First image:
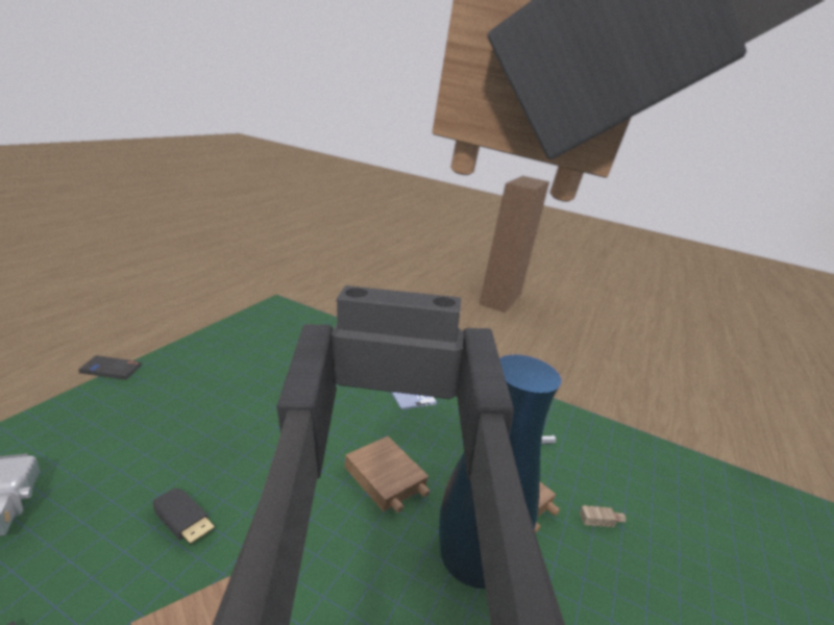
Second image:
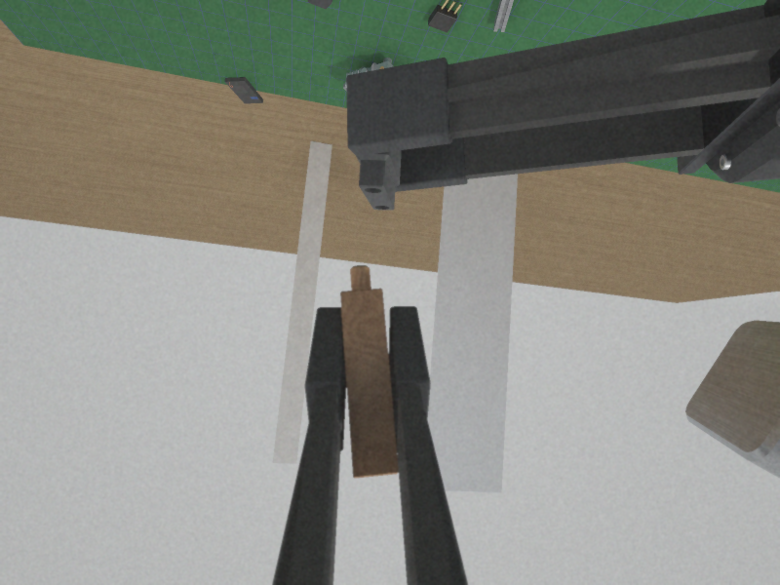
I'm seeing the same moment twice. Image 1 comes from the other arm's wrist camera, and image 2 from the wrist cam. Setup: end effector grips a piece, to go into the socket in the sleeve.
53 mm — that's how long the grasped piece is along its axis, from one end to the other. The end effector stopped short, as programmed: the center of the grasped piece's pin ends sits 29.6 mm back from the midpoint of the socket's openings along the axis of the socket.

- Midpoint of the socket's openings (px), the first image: [399, 297]
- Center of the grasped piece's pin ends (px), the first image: [510, 184]
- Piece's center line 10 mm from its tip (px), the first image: [523, 137]
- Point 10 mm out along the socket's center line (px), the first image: [401, 259]
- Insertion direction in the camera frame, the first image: [-0.05, 0.89, 0.46]
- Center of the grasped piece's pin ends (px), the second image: [360, 276]
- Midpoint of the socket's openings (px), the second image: [377, 199]
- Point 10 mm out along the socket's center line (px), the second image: [376, 227]
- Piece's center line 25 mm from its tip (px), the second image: [366, 360]
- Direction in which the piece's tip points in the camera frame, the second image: [-0.09, -0.98, 0.19]
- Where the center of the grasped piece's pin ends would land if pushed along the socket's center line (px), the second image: [366, 178]
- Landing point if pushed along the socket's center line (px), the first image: [493, 306]
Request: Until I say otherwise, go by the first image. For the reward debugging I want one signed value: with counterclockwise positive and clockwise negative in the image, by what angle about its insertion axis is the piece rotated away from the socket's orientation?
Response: -10°
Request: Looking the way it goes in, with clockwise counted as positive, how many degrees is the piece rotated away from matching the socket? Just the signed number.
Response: +10
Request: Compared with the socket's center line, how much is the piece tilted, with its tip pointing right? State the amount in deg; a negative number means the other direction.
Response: -6
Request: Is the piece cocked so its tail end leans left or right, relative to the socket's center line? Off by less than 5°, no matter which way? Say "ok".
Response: Right
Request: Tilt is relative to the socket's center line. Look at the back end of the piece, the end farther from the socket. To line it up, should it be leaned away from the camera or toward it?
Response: Away
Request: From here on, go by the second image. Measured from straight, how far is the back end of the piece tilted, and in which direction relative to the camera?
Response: 8°, toward the camera
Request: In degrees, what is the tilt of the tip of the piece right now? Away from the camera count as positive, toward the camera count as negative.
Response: +8°
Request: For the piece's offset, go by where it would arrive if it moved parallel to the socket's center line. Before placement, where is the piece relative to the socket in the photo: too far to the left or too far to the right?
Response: It's too far to the left.
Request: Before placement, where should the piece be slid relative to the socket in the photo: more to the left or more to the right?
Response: It should be slid more to the right.
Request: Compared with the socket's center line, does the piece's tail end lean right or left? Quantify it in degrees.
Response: 8° right
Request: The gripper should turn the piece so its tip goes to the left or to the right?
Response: So the tip goes to the right.
